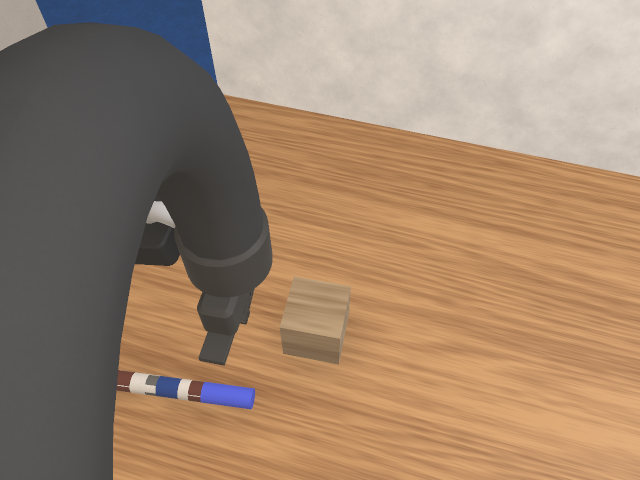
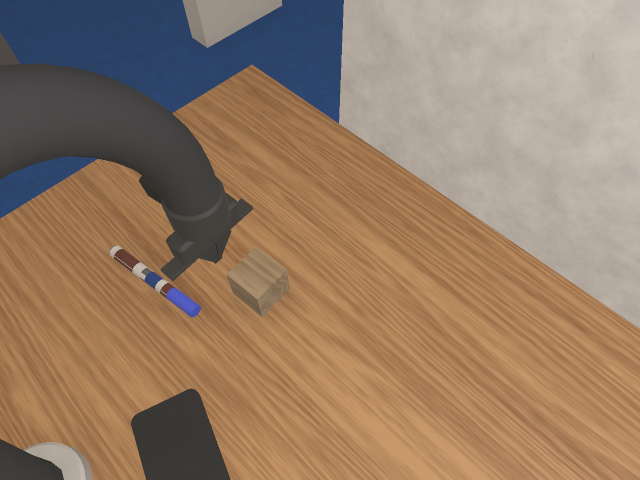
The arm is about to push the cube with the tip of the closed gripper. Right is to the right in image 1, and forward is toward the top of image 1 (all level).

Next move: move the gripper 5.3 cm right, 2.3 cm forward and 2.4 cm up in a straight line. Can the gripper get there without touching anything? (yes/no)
no
